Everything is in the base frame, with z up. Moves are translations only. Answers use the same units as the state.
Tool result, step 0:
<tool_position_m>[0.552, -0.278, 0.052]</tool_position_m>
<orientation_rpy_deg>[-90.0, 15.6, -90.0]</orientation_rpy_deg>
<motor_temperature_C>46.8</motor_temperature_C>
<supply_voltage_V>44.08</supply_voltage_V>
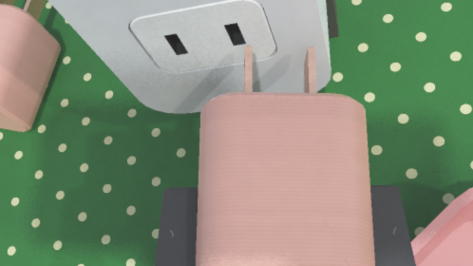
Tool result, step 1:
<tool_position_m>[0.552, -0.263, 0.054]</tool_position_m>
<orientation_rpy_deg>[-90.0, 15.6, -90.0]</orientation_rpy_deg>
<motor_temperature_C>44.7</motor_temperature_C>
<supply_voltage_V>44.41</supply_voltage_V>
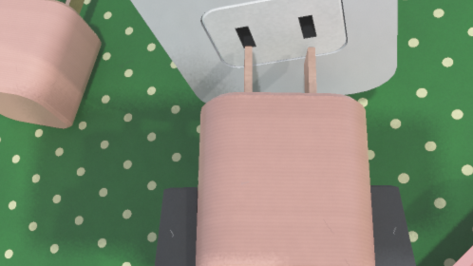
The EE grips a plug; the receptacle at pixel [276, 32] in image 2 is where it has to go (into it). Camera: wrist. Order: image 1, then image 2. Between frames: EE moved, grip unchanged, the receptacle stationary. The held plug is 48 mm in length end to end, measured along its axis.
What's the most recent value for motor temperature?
44.7 C

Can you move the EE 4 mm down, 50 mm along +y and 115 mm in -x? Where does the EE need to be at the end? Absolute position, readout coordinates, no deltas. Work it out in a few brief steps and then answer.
Now at [0.552, -0.263, 0.054]
Move by [-0.115, 0.050, -0.004]
x: 0.552 - 0.115 = 0.437
y: -0.263 + 0.050 = -0.213
z: 0.054 - 0.004 = 0.050
=> [0.437, -0.213, 0.050]

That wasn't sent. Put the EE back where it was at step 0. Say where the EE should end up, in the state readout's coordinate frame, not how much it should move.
[0.552, -0.278, 0.052]
